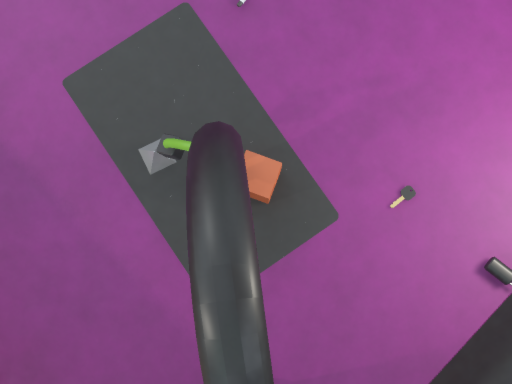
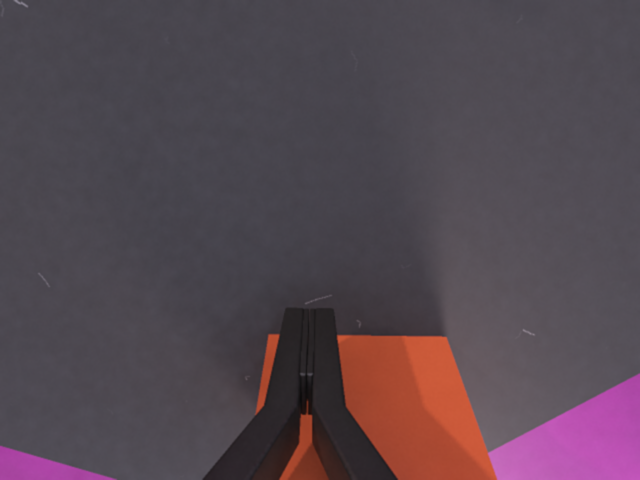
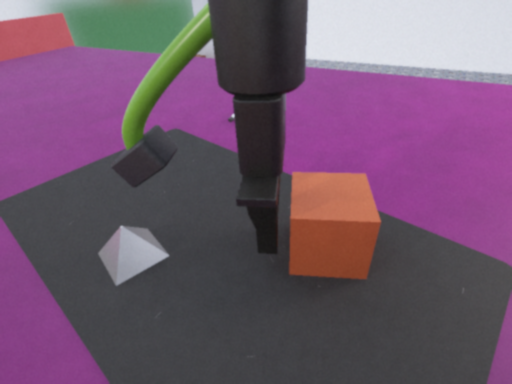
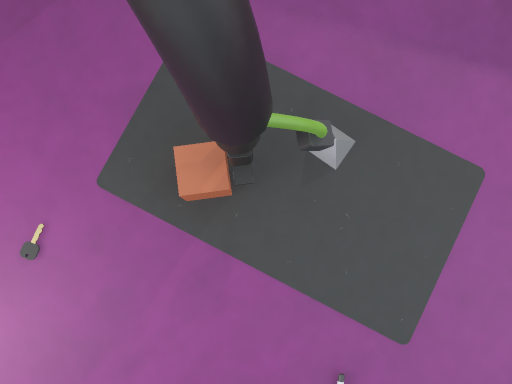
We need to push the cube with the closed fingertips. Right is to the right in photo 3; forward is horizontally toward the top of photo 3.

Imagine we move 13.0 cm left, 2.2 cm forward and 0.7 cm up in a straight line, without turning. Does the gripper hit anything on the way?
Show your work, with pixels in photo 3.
Path of the gripper's tip: [268, 247] to [124, 230]
Height above the table: 1.5 cm to 2.1 cm
After 10.4 cm, a finger hits the solid steel pyramid at [142, 238].
Answer: Yes
